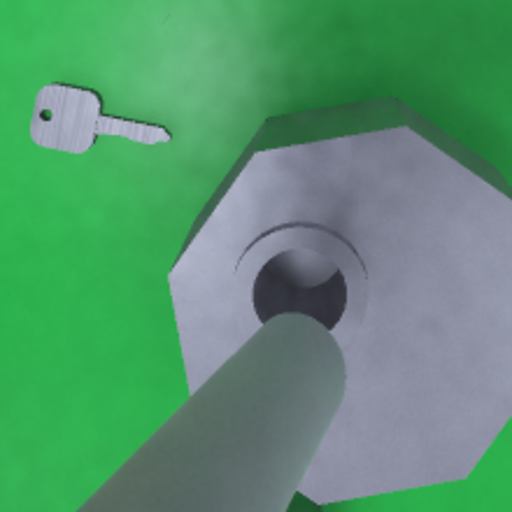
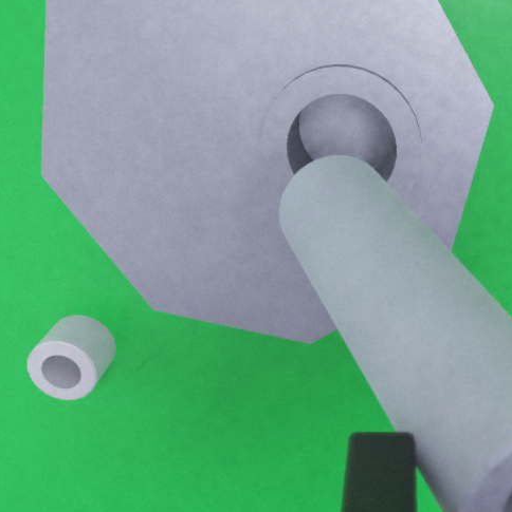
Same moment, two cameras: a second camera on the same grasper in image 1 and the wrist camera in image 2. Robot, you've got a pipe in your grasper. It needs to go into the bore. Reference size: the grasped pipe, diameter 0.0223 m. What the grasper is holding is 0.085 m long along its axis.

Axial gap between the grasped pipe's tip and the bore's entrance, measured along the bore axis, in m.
0.032 m

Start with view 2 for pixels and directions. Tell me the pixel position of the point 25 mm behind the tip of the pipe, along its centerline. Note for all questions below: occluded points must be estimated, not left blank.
(376, 266)

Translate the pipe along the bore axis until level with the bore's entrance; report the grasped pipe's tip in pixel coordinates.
(345, 166)

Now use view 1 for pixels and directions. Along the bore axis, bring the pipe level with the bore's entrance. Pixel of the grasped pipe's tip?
(302, 281)

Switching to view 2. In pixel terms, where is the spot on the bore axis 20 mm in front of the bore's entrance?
(335, 174)

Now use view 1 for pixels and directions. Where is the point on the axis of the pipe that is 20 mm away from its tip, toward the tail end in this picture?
(257, 422)

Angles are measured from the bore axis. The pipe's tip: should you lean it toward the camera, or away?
toward

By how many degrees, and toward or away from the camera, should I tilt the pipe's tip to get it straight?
12.3 degrees, toward the camera.

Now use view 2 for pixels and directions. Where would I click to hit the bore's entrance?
(341, 150)

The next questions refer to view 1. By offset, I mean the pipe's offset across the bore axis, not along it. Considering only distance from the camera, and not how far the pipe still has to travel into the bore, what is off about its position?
It is too close to the camera

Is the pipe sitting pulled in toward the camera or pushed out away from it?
Pulled in toward the camera, 4 mm.

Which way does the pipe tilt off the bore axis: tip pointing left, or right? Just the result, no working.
Right

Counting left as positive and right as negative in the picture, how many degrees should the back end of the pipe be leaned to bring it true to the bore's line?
-18.0°

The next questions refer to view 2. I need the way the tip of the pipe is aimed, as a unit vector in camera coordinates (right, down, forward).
[-0.36, -0.53, 0.77]

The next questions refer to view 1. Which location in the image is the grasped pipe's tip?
(295, 370)

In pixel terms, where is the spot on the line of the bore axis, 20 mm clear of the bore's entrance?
(295, 347)

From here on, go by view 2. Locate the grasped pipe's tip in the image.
(334, 209)

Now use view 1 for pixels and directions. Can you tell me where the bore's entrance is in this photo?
(299, 295)
